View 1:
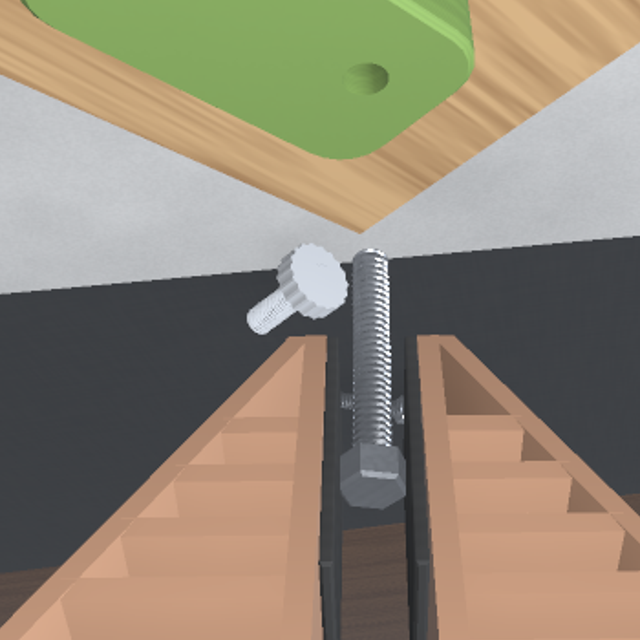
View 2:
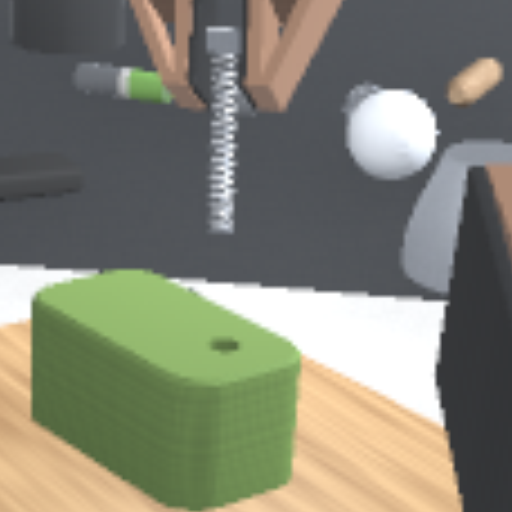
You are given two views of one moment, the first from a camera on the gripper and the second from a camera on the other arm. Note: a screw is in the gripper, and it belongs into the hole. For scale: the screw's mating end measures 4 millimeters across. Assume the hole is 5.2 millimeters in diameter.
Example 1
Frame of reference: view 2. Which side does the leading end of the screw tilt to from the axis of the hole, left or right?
right

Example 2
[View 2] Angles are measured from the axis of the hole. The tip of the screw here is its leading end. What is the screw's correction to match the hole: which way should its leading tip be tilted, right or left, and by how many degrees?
Left, 2.0 degrees

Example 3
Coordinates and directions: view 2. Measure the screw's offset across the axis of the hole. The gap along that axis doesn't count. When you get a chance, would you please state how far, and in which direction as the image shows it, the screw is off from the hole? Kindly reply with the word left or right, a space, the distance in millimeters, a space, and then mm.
left 2 mm

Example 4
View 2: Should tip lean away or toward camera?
away

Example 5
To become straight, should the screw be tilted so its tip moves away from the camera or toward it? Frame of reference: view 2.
It should be tilted so its tip moves away from the camera.

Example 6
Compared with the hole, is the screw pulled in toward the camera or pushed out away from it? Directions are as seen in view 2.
Pulled in

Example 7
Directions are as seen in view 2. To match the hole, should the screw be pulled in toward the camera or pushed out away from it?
Pushed out

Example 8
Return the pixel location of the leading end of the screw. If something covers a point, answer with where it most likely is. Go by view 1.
[370, 260]

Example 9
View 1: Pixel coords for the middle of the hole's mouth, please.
[365, 79]

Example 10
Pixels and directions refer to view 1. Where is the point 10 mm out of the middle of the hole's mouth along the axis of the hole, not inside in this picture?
[372, 154]

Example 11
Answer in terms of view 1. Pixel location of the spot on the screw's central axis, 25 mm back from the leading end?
[372, 450]

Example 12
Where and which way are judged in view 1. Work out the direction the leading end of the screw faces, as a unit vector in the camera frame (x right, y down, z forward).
[-0.02, -0.85, 0.53]

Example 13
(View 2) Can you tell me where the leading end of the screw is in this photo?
[220, 231]

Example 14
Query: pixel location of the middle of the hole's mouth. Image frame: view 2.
[223, 345]

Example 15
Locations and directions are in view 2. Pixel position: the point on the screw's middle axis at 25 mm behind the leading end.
[224, 61]

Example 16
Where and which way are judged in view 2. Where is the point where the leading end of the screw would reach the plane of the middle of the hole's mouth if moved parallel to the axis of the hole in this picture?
[213, 355]

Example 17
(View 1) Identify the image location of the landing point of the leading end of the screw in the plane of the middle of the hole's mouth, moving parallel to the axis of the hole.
[357, 107]

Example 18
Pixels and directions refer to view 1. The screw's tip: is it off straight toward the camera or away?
Away, by 11.6°.
